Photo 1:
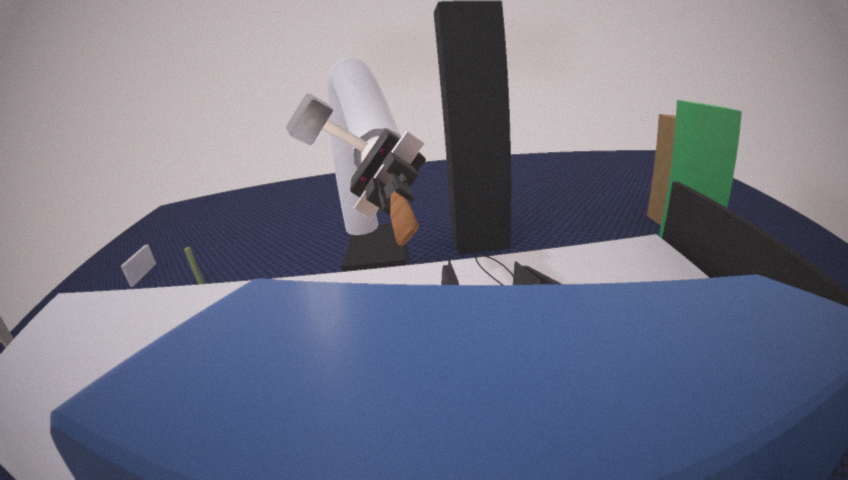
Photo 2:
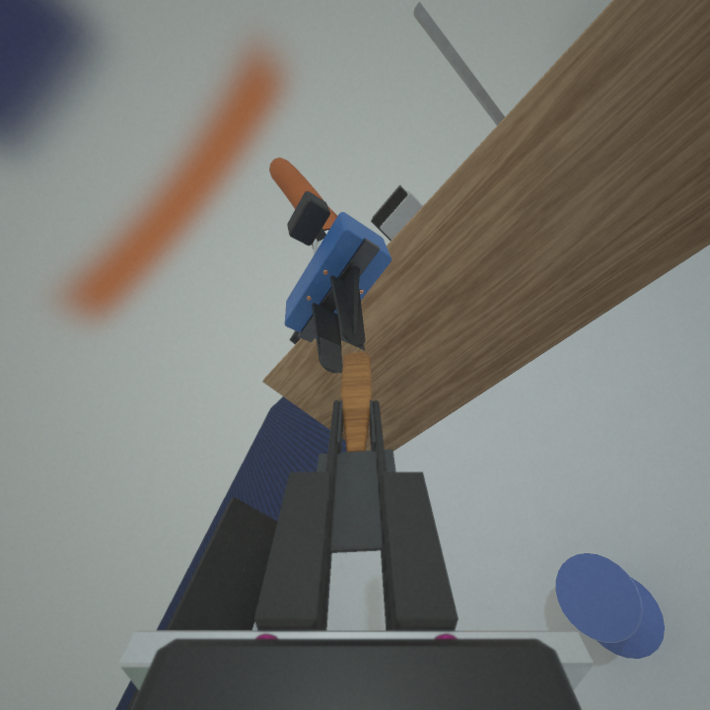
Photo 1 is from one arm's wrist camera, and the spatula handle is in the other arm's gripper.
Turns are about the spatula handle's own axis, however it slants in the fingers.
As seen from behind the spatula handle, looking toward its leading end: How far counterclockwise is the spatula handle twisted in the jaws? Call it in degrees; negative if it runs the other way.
5
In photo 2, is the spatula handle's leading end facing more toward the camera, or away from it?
away
